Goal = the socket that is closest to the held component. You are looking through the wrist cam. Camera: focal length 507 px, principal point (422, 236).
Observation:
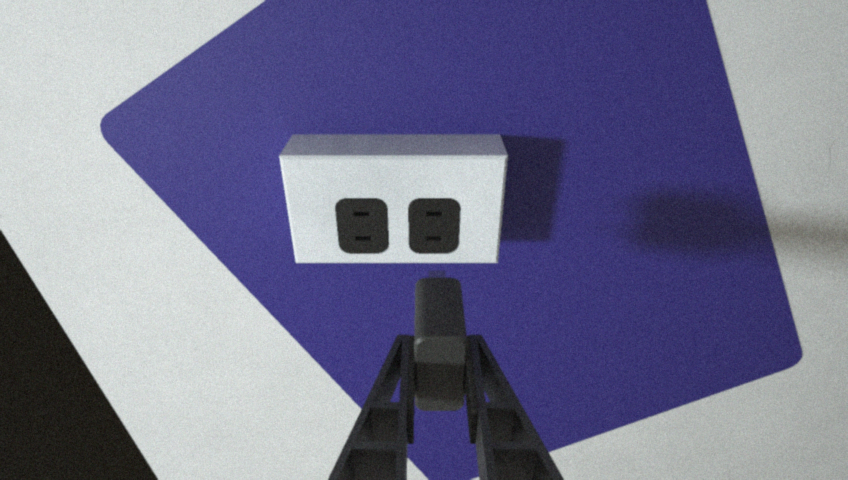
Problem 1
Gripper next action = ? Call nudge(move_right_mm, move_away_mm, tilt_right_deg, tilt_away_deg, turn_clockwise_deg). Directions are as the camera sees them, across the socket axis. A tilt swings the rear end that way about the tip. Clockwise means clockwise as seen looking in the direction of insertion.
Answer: nudge(0.0, 0.0, 0, 0, 0)
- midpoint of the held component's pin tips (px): (436, 285)
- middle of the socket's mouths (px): (434, 226)
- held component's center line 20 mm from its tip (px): (437, 320)
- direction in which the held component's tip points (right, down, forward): [0.00, -0.51, 0.86]
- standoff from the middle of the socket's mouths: 44.3 mm
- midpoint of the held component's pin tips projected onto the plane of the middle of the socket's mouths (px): (434, 226)
